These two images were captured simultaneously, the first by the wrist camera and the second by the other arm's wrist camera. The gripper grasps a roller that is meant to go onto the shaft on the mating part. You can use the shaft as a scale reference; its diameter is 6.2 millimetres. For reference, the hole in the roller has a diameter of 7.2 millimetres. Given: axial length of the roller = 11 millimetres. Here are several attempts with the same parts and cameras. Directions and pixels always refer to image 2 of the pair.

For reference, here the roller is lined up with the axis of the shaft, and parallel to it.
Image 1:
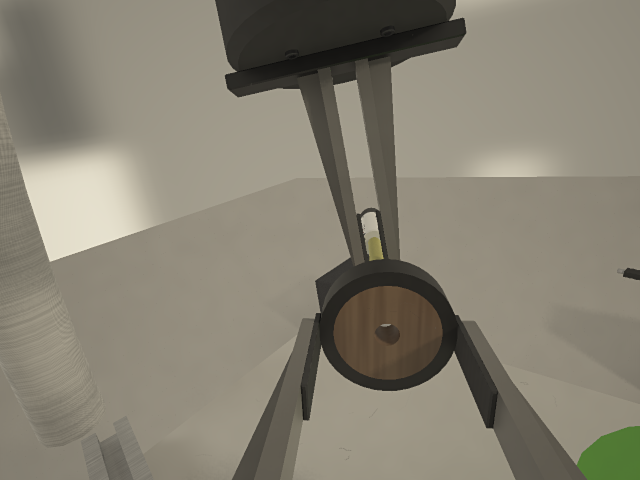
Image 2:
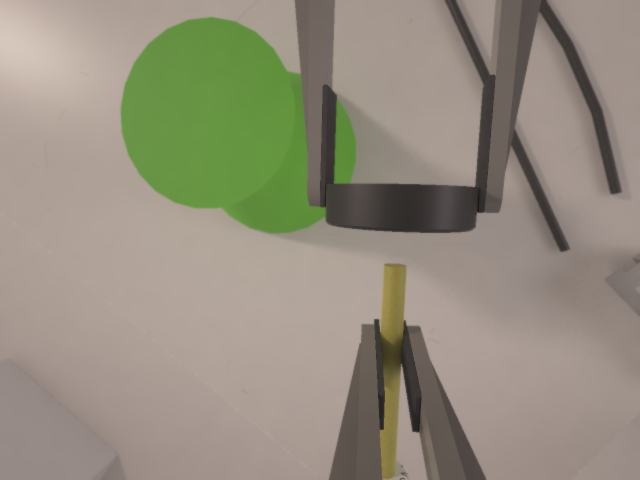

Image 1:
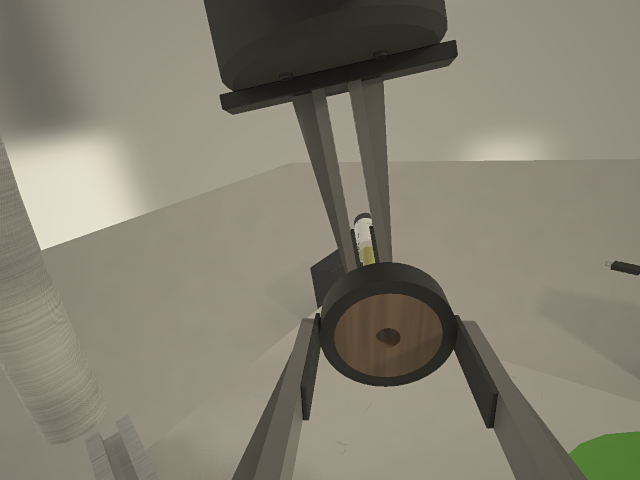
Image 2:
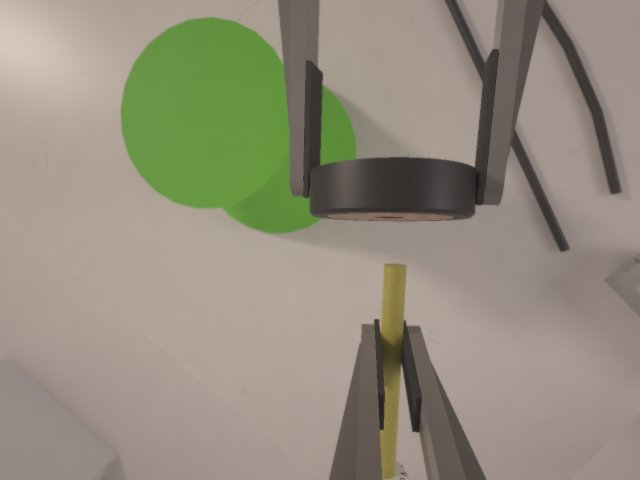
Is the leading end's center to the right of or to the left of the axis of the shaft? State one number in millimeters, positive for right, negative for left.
-2.3
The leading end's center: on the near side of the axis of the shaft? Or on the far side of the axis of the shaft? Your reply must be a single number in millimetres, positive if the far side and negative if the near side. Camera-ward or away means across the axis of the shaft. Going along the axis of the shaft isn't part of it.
-9.5
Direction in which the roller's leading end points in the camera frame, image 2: [-0.02, 1.00, 0.01]

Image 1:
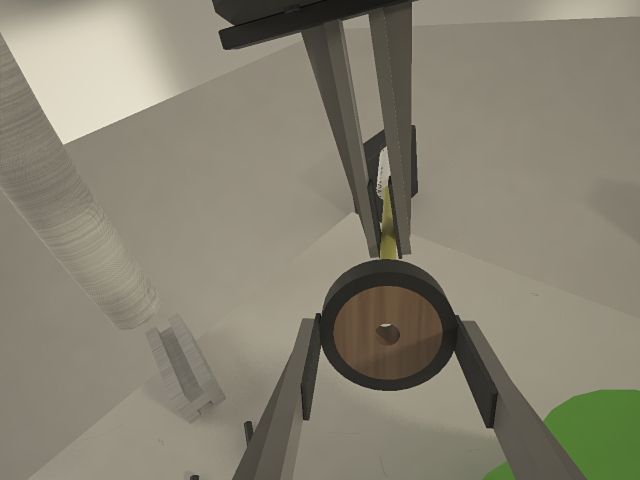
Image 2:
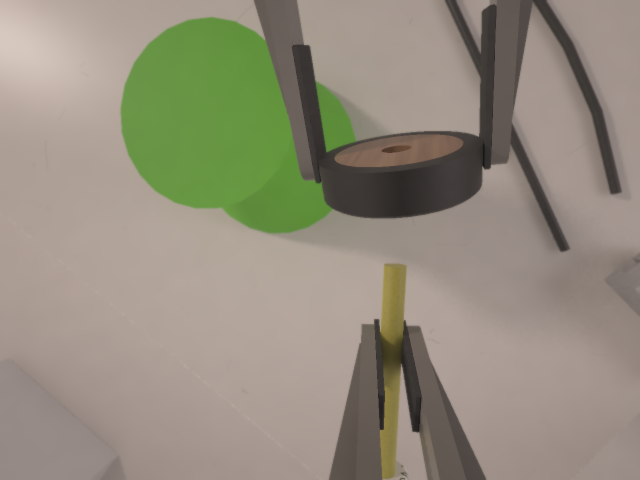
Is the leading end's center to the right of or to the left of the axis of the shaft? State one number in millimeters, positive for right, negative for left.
0.0
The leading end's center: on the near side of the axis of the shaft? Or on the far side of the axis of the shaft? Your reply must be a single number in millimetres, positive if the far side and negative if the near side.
-3.5
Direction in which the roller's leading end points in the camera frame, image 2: [0.16, 0.89, 0.42]

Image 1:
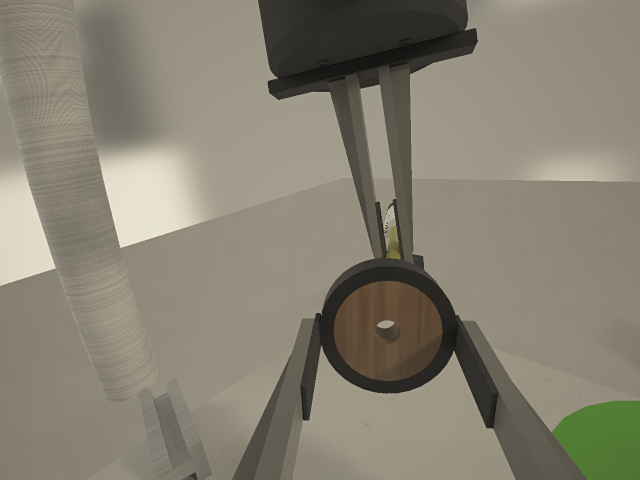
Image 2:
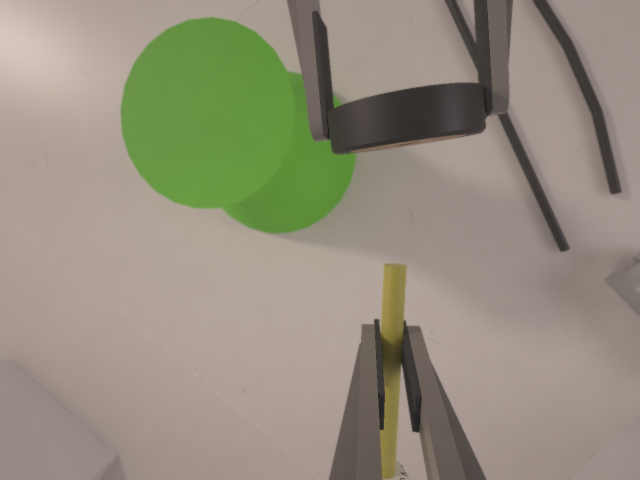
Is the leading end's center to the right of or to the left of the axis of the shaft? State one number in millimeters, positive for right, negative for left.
1.0
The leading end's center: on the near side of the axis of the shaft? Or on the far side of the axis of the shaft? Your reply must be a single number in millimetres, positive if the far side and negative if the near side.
0.8
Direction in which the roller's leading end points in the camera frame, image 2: [0.14, 0.97, 0.19]
